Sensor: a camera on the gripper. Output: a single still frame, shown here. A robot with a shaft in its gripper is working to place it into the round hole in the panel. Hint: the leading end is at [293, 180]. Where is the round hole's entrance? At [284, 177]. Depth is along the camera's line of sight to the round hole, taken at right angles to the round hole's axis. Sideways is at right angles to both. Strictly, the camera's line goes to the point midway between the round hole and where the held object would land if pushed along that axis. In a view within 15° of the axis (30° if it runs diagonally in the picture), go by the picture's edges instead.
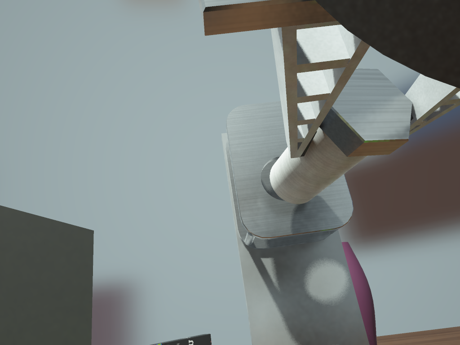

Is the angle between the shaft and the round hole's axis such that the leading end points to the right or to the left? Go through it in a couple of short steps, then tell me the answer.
Leading end at [293, 180]
50 mm back along its center line: [342, 131]
If it were straight, that would be at [318, 134]
The difference has a component of 20.8 px to the right
At about 2.56 px/mm, that's 20.8 / 2.56 = 8.1 mm
Its back end leans asin(8.1 / 50) = 9° that way, so its leading end points to the left
Final answer: left

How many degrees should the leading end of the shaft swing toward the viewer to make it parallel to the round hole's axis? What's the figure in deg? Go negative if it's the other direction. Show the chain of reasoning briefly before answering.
Leading end at [293, 180]
50 mm back along its center line: [342, 131]
If it were straight, that would be at [318, 134]
The difference has a component of 14.0 px away from the viewer
At about 2.12 px/mm, that's 14.0 / 2.12 = 6.6 mm
Its back end leans asin(6.6 / 50) = 8° that way, so its leading end points toward the viewer
Final answer: -8

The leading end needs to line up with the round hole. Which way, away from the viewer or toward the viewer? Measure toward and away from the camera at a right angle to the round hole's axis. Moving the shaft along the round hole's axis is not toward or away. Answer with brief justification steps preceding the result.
Leading end at [293, 180], round hole at [284, 177]
Gap along the axis ≈ 11.8 mm
Pushed straight in, it lands at [289, 187]
Its miss has a component of 6.7 px toward the viewer
Scale that way ≈ 1.59 px/mm
Offset = 6.7 / 1.59 = 4.2 mm
Final answer: away

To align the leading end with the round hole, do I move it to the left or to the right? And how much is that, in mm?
left, 5.0 mm
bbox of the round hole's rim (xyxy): [260, 156, 308, 200]
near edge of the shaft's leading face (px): [284, 200]
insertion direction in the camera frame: [-0.02, 0.39, 0.92]
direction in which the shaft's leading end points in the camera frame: [-0.22, 0.42, 0.88]
